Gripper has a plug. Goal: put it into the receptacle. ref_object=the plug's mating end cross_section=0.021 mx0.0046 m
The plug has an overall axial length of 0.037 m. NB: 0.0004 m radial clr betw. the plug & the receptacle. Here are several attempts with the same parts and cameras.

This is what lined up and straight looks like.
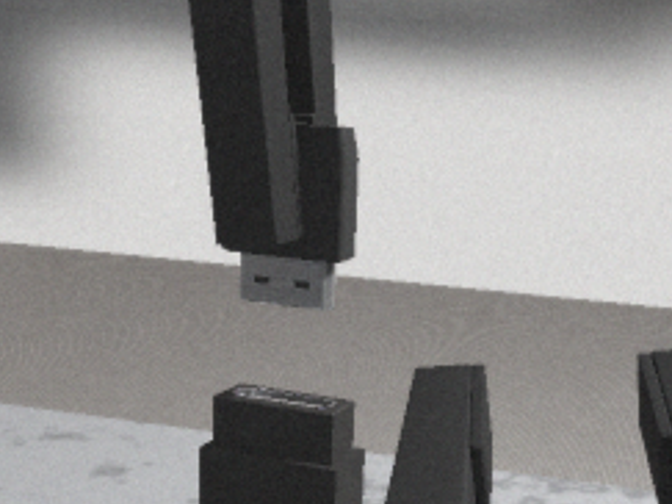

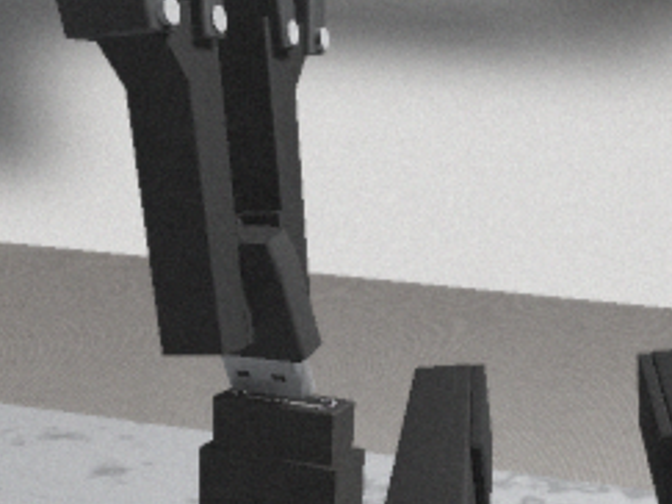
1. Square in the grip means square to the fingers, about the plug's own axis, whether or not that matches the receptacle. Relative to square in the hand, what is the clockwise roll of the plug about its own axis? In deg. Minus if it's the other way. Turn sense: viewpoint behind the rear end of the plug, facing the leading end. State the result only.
+10

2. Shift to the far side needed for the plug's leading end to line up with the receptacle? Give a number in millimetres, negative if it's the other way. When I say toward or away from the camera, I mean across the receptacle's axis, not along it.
-1

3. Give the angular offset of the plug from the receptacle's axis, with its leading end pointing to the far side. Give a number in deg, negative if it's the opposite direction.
+15

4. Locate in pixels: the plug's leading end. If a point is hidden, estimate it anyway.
(273, 388)

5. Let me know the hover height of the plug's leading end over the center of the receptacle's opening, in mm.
2

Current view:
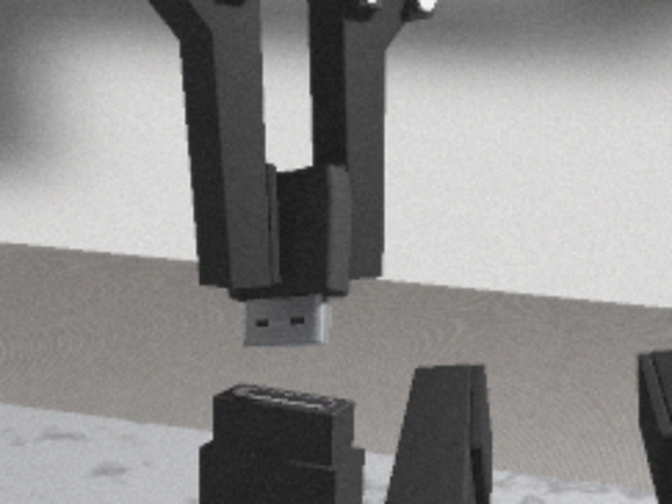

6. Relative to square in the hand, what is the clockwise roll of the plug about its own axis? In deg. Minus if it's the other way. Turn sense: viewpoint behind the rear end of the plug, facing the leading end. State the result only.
-21

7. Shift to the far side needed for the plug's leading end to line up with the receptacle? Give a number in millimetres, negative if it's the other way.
0

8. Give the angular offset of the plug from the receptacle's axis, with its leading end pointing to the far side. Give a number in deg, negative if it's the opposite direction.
-20

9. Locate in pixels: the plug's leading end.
(285, 346)

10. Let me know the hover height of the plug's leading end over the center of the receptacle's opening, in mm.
11

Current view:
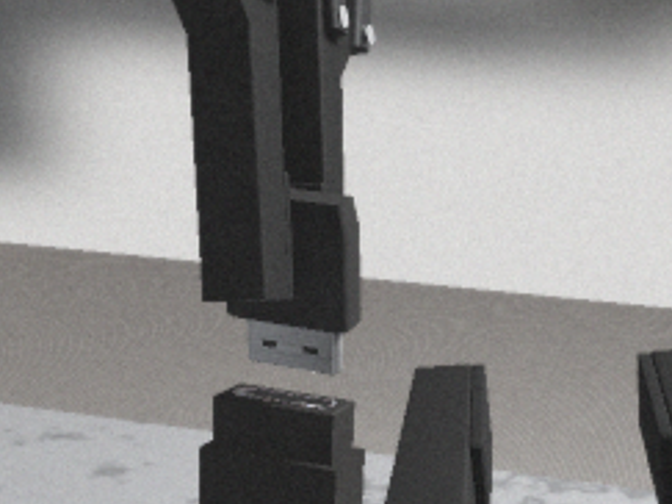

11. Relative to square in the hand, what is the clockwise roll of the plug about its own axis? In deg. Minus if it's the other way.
-1

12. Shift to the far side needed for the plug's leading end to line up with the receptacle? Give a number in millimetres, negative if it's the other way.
+1

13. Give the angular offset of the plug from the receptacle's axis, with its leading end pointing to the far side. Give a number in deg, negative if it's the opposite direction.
+10

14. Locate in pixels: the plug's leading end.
(295, 363)

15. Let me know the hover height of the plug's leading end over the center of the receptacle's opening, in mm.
8

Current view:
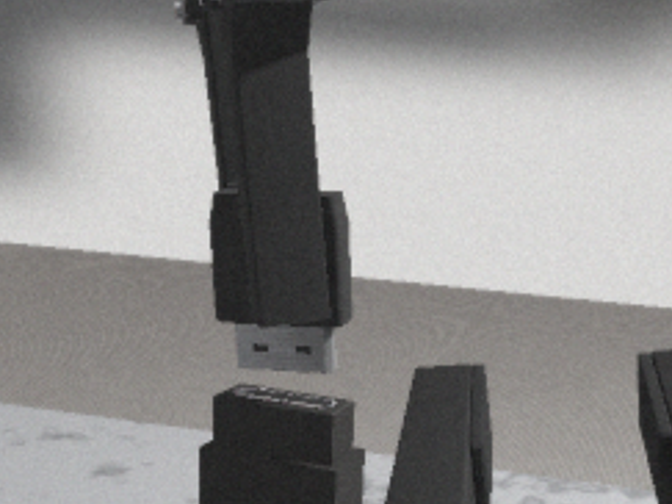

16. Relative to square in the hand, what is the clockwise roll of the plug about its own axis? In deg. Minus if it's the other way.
+30

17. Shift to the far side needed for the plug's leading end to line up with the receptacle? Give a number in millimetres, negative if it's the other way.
+2

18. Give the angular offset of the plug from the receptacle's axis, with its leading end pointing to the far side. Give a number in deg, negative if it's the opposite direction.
+3

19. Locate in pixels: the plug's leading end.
(286, 367)

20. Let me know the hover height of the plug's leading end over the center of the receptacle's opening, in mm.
7

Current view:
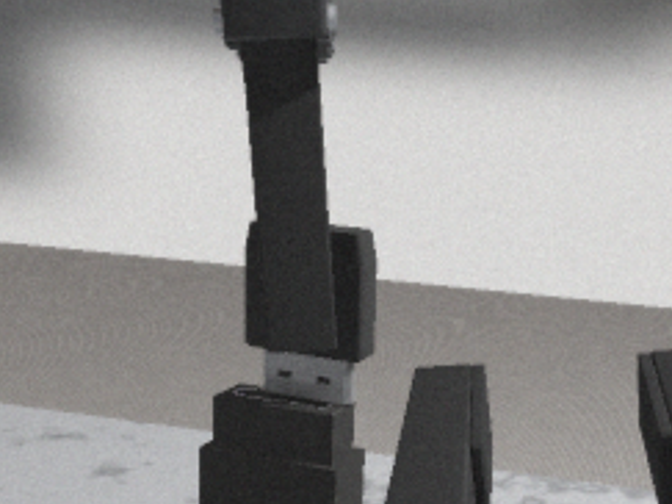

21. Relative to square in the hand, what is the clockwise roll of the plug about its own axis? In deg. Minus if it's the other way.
+27

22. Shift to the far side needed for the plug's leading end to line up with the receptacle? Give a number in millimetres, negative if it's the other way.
-1

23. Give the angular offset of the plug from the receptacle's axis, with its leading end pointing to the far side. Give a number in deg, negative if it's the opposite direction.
+3

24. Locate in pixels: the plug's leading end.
(308, 395)

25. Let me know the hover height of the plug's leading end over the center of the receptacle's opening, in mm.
0

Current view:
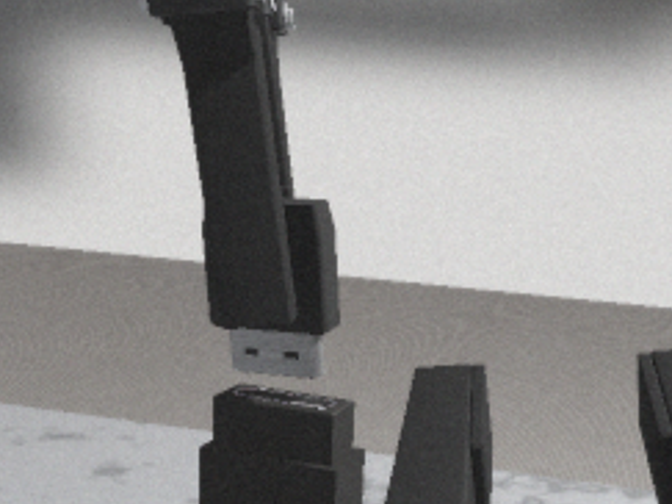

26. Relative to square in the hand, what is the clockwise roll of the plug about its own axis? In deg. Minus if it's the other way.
+22

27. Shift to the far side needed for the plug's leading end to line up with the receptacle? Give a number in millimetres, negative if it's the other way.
-2

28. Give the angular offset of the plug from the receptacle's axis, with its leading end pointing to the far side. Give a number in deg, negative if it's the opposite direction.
+4

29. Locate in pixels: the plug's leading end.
(278, 371)

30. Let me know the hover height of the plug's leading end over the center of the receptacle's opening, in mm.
5

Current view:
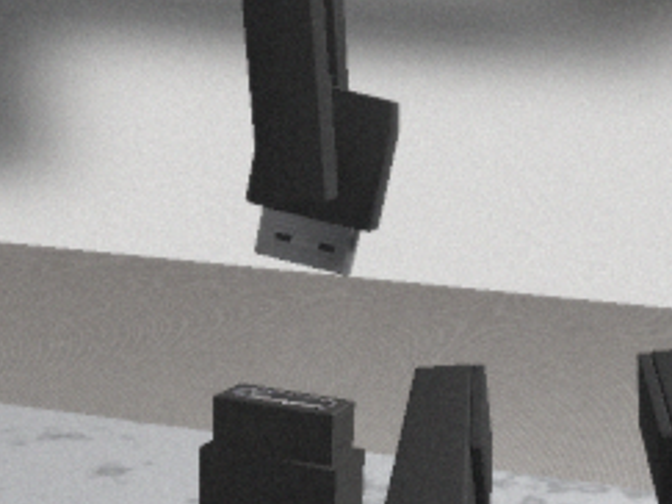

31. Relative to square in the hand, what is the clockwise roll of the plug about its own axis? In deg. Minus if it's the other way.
0

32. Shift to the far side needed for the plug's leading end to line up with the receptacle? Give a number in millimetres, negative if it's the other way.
-4

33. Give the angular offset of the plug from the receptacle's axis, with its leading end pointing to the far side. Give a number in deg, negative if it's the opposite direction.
+3

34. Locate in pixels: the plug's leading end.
(302, 263)

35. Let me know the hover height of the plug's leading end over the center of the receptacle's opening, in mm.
28
